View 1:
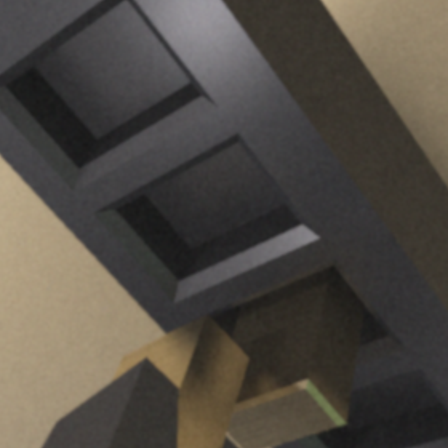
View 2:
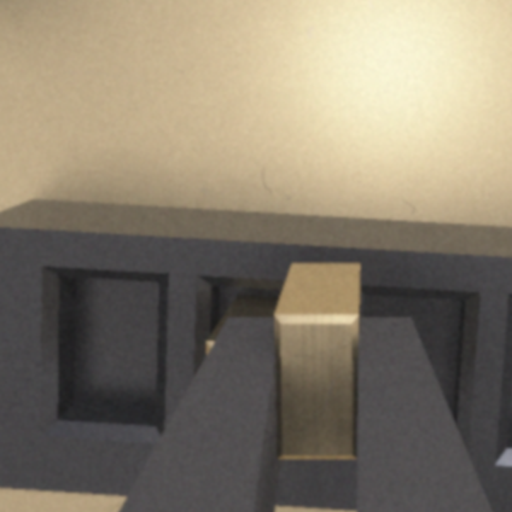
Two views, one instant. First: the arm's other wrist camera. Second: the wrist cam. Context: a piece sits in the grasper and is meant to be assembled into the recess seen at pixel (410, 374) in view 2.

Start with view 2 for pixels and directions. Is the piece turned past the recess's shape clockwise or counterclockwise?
counterclockwise
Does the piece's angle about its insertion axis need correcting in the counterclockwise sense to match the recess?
No.
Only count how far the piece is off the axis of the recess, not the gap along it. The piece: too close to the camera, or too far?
Too close
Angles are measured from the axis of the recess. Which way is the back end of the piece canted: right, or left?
It's canted right.
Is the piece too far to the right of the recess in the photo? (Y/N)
N
